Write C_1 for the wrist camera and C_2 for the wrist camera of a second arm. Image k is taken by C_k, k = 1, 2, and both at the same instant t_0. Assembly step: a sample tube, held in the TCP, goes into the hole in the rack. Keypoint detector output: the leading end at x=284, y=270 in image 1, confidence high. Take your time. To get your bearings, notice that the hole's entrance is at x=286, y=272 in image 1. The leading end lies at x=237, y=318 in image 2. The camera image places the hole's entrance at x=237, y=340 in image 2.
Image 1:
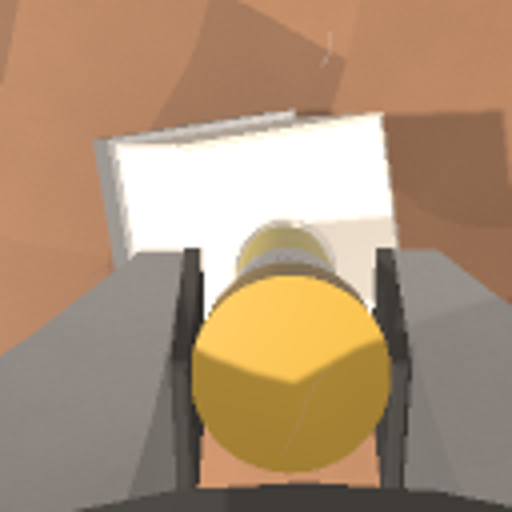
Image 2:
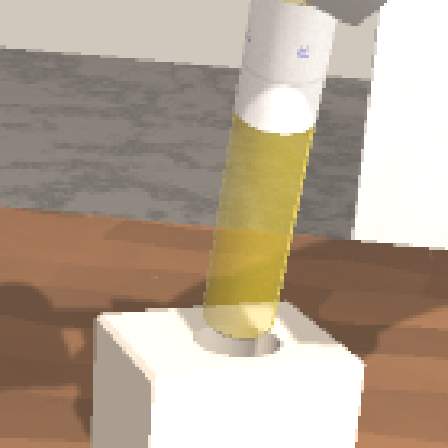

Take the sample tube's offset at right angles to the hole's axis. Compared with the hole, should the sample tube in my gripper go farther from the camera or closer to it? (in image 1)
It should go farther from the camera.

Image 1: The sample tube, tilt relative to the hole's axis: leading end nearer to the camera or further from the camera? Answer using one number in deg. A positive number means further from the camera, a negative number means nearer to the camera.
17.4

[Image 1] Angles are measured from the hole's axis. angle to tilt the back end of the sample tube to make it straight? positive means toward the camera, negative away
-17.4°
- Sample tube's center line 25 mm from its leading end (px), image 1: x=285, y=286
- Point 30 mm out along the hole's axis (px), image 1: x=348, y=291
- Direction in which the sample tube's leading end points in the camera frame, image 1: [0.00, -0.13, 0.99]
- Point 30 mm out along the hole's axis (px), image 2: x=249, y=201
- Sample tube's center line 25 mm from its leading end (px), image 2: x=256, y=218
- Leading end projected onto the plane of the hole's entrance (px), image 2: x=235, y=344
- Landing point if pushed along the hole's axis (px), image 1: x=274, y=266

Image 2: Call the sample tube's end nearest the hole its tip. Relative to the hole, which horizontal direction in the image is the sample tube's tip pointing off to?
Left
